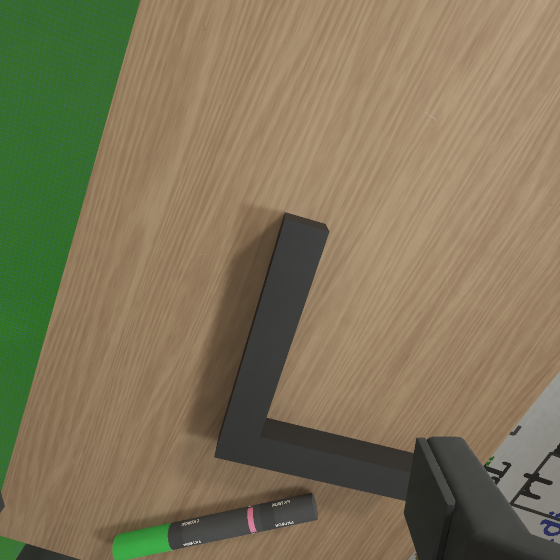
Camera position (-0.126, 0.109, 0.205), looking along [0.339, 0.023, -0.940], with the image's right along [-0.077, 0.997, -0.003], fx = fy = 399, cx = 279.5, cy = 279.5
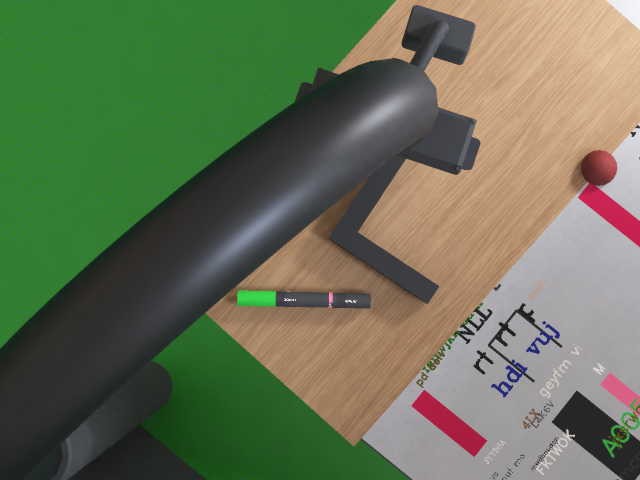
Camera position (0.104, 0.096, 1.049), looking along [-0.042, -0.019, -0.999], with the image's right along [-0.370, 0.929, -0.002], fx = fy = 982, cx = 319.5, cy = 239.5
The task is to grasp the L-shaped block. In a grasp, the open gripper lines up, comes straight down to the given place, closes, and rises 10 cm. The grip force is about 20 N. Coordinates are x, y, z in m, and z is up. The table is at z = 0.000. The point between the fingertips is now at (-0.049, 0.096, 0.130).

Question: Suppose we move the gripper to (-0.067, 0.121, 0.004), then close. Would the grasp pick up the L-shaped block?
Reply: Yes

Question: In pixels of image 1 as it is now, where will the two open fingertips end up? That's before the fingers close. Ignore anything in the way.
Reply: (199, 255) and (389, 259)

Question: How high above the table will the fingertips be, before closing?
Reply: 0.004 m

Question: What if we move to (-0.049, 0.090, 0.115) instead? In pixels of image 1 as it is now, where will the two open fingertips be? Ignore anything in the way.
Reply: (9, 424) and (370, 430)

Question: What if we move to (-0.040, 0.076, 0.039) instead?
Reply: (87, 325) and (302, 329)

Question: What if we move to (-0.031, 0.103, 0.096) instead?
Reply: (93, 430) and (387, 435)

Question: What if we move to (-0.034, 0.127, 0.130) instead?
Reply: (126, 523) and (515, 529)
